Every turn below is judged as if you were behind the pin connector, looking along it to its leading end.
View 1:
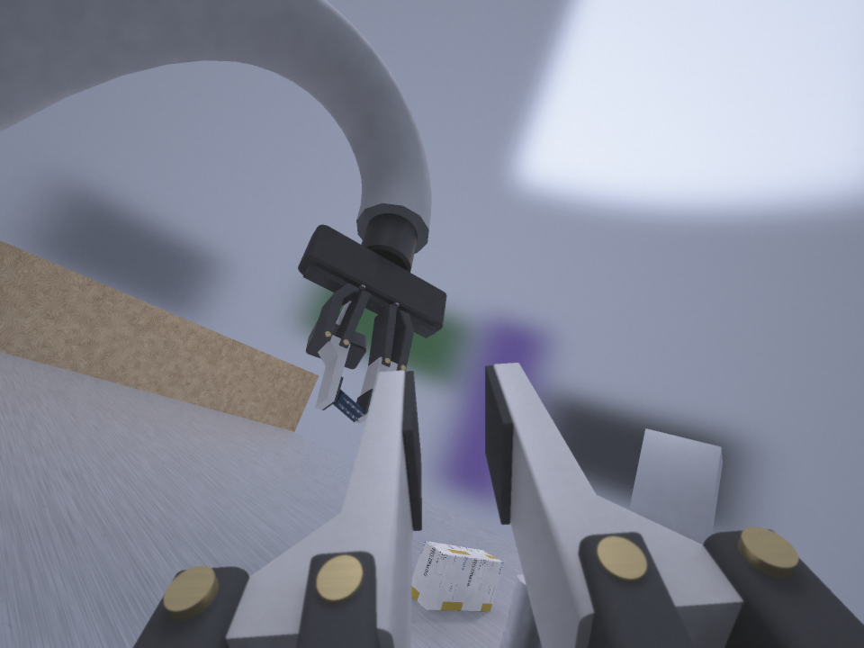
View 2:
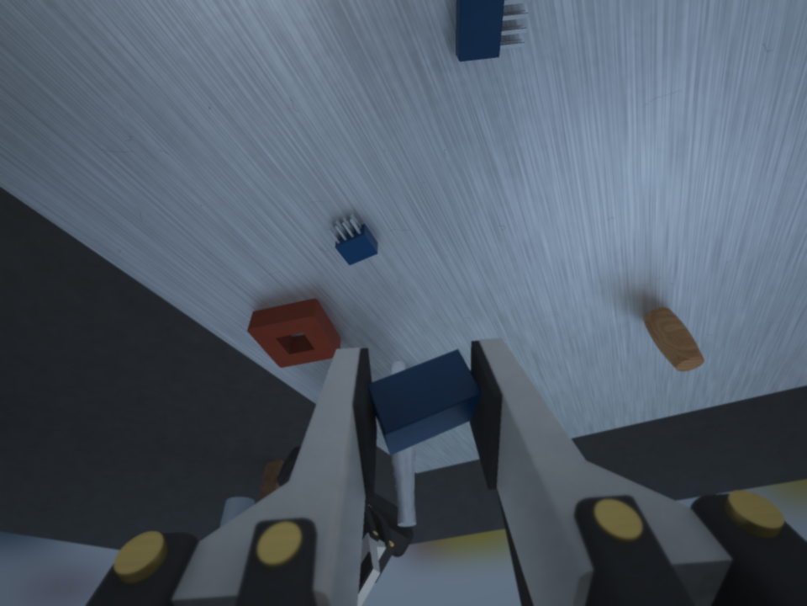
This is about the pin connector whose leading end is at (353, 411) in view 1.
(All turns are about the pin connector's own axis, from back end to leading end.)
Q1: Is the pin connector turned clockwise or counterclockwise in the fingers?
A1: counterclockwise
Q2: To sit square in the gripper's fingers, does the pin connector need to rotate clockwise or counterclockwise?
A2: clockwise
